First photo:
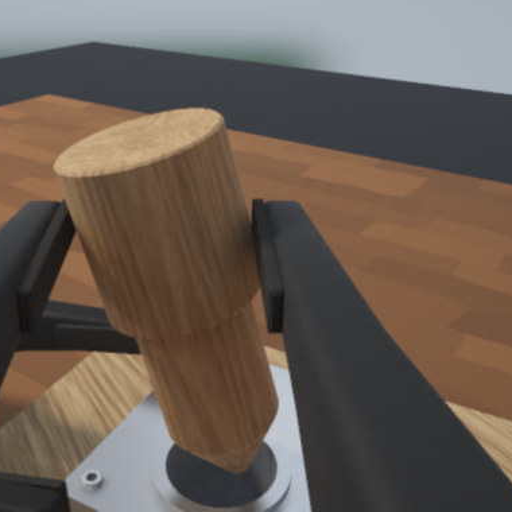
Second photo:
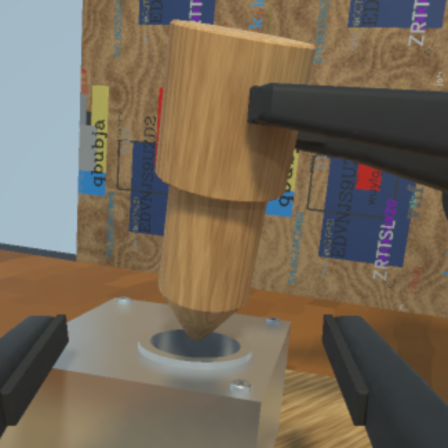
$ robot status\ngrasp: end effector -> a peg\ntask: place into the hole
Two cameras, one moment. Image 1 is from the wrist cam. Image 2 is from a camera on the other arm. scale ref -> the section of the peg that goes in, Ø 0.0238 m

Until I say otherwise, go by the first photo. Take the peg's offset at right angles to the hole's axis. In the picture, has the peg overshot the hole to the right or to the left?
It has overshot to the right.

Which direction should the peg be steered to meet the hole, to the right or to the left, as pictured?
It should be steered to the left.

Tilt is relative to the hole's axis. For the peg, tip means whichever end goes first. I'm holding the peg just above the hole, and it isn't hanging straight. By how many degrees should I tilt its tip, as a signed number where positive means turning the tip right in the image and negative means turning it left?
-15°

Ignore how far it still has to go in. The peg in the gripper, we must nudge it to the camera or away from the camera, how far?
Away from the camera, 0.9 mm.
